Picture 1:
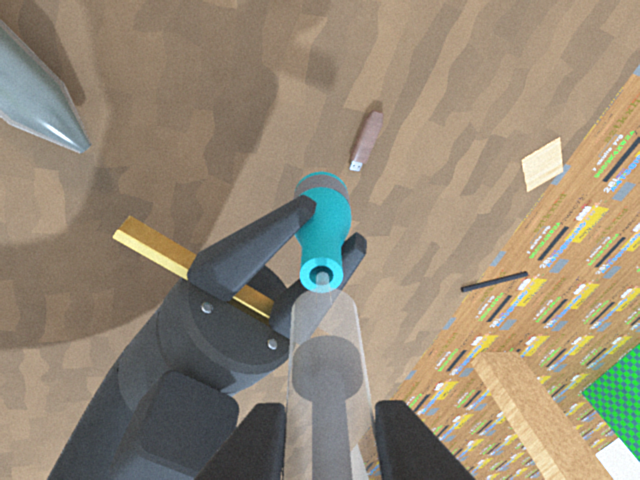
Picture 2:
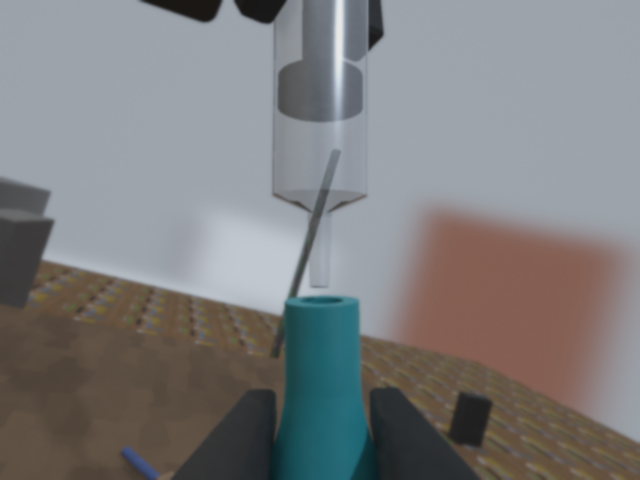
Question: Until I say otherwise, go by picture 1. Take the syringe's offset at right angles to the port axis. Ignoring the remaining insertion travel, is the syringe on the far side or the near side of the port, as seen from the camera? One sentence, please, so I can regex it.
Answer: It is on the near side.
